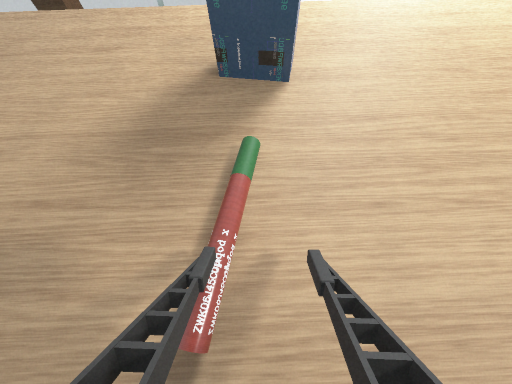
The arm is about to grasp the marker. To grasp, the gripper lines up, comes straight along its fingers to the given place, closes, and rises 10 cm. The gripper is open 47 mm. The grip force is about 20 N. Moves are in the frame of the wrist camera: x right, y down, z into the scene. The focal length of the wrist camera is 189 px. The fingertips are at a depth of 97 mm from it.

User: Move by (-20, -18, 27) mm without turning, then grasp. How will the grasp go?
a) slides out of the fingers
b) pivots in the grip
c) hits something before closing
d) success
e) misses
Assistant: d

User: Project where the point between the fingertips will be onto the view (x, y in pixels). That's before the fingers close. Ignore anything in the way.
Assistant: (229, 213)

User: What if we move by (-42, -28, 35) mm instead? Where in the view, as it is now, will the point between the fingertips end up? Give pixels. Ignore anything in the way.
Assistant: (200, 198)
